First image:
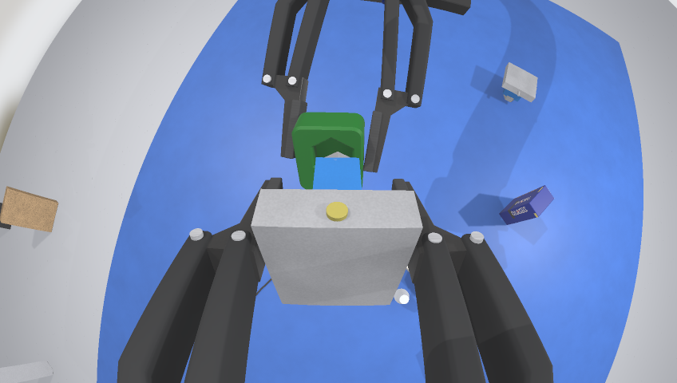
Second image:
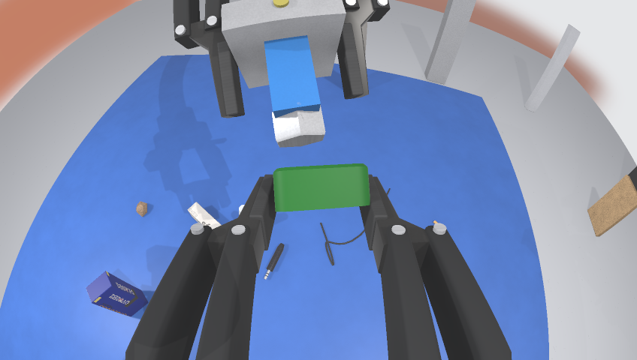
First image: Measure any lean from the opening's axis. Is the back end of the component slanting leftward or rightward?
It slants rightward.

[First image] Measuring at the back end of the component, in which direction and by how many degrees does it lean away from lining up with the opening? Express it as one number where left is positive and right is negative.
-6.0°

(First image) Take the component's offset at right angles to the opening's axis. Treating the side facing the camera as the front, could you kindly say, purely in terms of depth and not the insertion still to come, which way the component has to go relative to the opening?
Toward the back

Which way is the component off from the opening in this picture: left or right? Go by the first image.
right

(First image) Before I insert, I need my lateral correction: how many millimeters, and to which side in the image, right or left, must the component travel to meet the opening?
3.6 mm, left

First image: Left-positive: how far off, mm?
-3.6 mm

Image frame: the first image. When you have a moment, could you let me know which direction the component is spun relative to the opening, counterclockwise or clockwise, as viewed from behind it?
Clockwise

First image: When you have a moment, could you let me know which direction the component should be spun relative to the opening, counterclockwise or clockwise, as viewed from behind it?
Counterclockwise

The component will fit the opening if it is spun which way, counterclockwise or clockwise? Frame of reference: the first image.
counterclockwise
